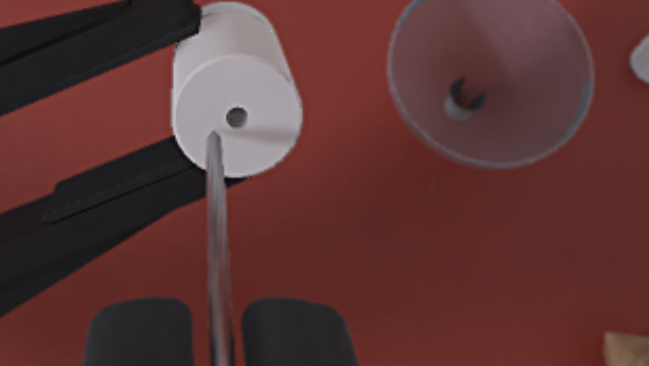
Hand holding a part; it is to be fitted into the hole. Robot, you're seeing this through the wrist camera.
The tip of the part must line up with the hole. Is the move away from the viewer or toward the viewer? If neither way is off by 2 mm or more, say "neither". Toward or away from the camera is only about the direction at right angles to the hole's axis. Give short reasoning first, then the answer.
Leading end at (213, 131), hole at (237, 117)
Gap along the axis ≈ 0.2 mm
Pushed straight in, it lands at (213, 130)
Its miss has a component of 9.7 px away from the viewer
Scale that way ≈ 7.94 px/mm
Offset = 9.7 / 7.94 = 1.2 mm
Answer: neither
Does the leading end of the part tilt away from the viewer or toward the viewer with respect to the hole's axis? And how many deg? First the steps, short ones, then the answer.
Leading end at (213, 131)
30 mm back along its center line: (219, 285)
If it were straight, that would be at (226, 280)
The difference has a component of 3.9 px away from the viewer
At about 11.01 px/mm, that's 3.9 / 11.01 = 0.4 mm
Its rear end leans asin(0.4 / 30) = 1° that way, so its leading end points toward the viewer
Answer: Toward, 1°
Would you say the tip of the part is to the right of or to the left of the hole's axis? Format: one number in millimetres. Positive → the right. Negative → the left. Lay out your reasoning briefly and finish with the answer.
Leading end at (213, 131), hole at (237, 117)
Gap along the axis ≈ 0.2 mm
Pushed straight in, it lands at (213, 130)
Its miss has a component of 25.2 px to the left
Scale that way ≈ 8.41 px/mm
Offset = 25.2 / 8.41 = 3.0 mm
Answer: -3.0
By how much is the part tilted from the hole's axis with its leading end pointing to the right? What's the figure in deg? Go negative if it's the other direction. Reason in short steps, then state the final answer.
Leading end at (213, 131)
30 mm back along its center line: (219, 285)
If it were straight, that would be at (226, 280)
The difference has a component of 7.1 px to the left
At about 12.11 px/mm, that's 7.1 / 12.11 = 0.6 mm
Its rear end leans asin(0.6 / 30) = 1° that way, so its leading end points to the right
Answer: +1
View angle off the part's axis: 24°
